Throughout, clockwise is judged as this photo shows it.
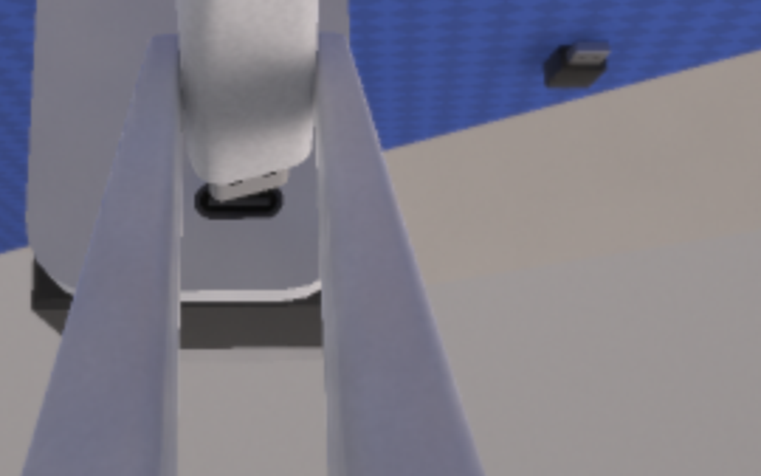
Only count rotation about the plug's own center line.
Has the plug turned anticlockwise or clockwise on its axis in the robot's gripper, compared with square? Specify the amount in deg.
Anticlockwise, 16 degrees

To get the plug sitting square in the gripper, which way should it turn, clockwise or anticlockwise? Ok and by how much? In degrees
Clockwise, 16 degrees
